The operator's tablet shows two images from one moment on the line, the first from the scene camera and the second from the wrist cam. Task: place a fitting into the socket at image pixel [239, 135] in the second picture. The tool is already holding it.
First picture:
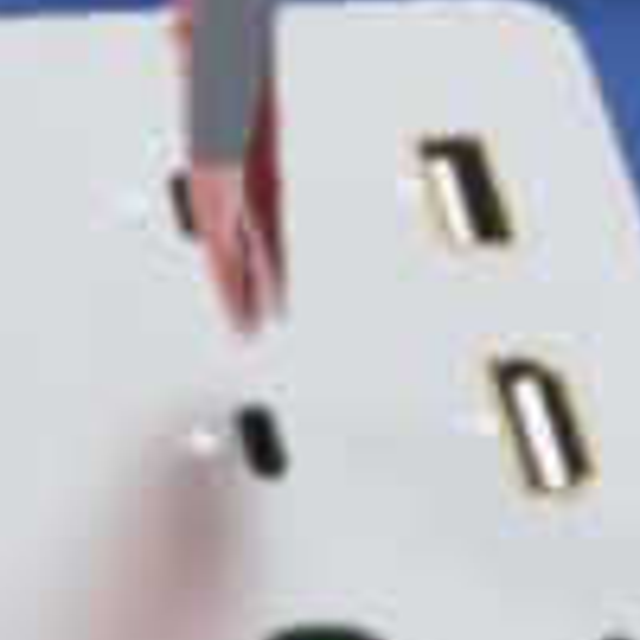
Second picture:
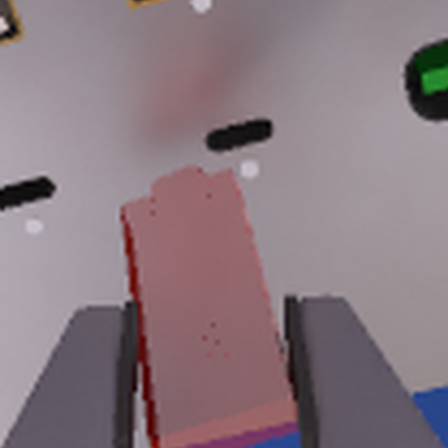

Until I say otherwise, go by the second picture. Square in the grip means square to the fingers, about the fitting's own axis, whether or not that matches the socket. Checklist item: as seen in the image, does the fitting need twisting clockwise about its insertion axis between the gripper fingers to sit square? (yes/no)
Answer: Yes

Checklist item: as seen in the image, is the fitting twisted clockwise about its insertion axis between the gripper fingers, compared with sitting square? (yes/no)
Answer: No

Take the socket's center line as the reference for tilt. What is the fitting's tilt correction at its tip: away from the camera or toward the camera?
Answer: The tip needs 8° away from the camera.

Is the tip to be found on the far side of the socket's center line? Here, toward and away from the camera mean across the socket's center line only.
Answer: yes

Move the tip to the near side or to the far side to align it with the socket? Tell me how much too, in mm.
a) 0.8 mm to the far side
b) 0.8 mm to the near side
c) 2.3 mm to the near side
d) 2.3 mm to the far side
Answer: c

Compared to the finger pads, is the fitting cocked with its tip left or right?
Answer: left
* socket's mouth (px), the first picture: [261, 441]
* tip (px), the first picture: [240, 316]
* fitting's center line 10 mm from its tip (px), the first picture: [234, 211]
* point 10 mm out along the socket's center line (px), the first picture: [278, 330]
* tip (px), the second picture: [176, 175]
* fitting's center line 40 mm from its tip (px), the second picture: [224, 423]
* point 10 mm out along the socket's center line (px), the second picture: [243, 170]
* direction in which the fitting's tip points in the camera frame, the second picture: [-0.10, -0.57, 0.82]
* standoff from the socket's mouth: 5.0 mm
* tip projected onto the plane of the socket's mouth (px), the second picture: [176, 157]
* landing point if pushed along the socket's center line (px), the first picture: [232, 371]
